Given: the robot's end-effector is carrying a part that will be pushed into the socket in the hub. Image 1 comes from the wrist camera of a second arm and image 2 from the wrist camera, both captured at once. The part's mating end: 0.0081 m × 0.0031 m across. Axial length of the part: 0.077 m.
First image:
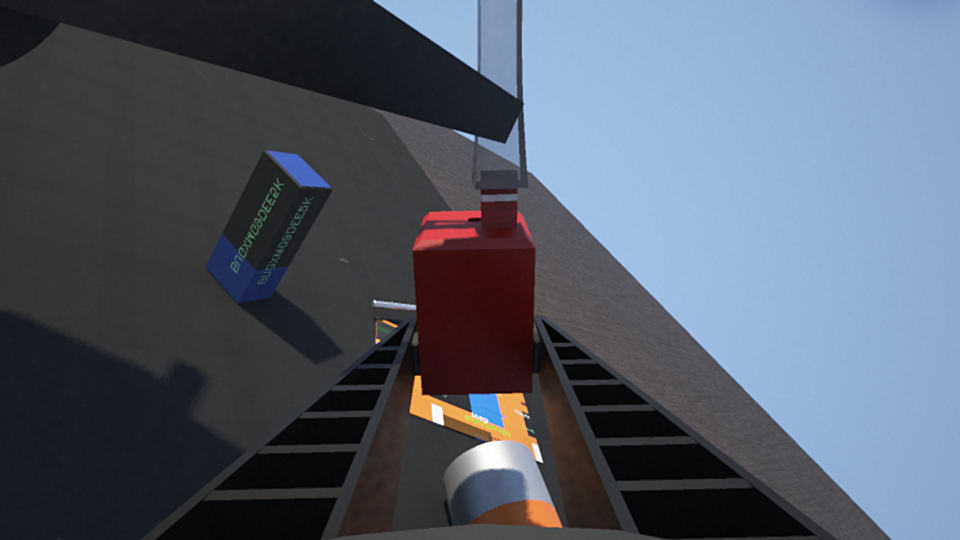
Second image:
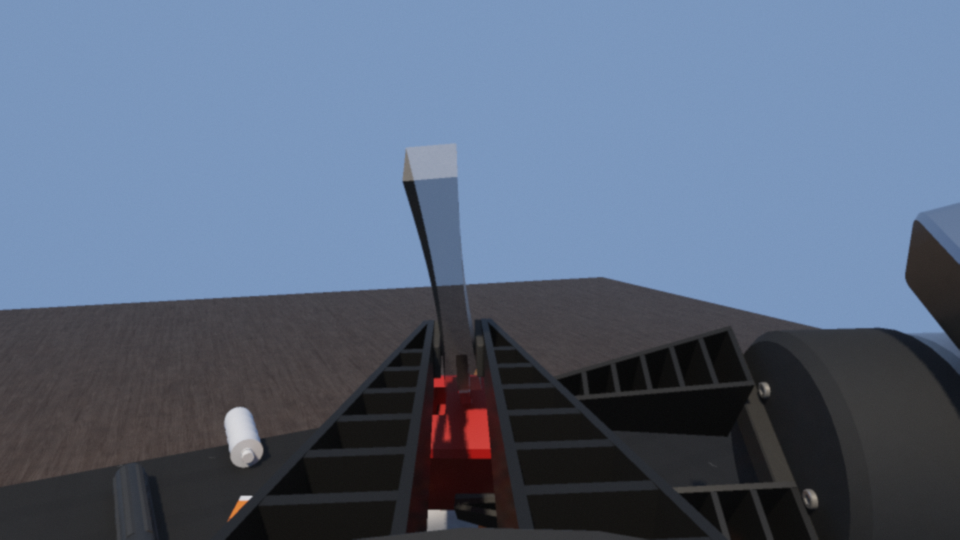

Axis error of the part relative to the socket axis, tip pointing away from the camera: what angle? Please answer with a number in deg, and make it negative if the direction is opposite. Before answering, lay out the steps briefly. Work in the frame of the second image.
Tip at [465, 392]
50 mm back along its center line: [446, 267]
If it were straight, that would be at [446, 268]
The difference has a component of 0.7 px away from the camera
At about 3.1 px/mm, that's 0.7 / 3.1 = 0.2 mm
Its rear end leans asin(0.2 / 50) = 0° that way
Answer: 0
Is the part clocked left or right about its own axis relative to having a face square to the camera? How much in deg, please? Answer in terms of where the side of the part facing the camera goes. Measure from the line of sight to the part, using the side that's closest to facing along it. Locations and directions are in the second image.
6° left
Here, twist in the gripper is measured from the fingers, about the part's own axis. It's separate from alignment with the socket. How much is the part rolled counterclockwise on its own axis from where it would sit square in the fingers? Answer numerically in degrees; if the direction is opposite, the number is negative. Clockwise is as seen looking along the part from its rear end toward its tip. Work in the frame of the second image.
0
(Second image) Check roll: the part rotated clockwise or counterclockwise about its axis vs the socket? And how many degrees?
5° counterclockwise
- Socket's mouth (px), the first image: [486, 219]
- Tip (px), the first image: [498, 226]
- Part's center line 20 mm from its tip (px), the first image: [499, 137]
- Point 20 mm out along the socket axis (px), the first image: [485, 135]
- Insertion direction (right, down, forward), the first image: [0.02, 0.94, 0.35]
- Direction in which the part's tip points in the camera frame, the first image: [0.01, 0.94, 0.35]
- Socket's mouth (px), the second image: [438, 400]
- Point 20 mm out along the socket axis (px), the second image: [429, 359]
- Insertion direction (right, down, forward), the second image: [0.07, 0.71, 0.70]
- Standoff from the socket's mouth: 0.2 mm
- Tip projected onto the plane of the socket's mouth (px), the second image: [465, 392]
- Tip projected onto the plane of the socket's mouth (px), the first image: [498, 227]
